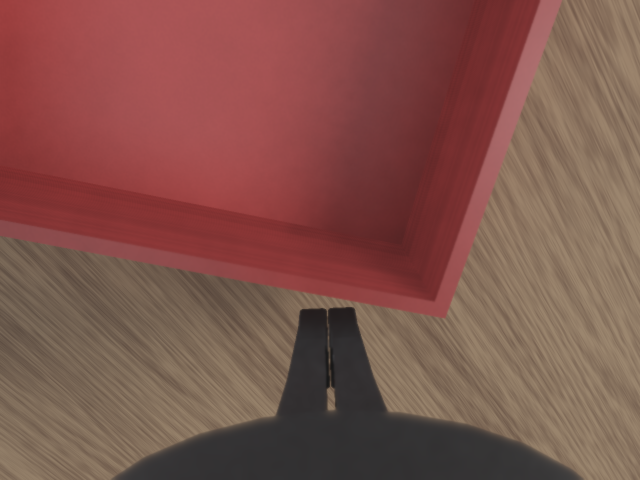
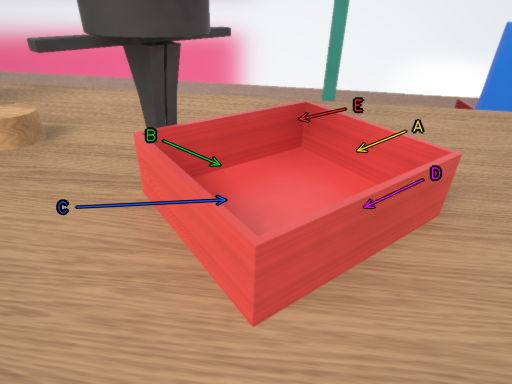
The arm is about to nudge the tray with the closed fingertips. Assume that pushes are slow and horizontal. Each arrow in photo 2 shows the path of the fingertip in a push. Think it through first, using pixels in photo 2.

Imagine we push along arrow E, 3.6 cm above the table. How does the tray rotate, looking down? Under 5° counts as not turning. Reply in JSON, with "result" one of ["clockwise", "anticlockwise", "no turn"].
Center of mass: (287, 184)
Path: (345, 109) to (299, 119)
Looking along the push, its line passes 4.7 cm right of the center of mass.
Pushing on the right turns it counterclockwise.
Answer: {"result": "anticlockwise"}
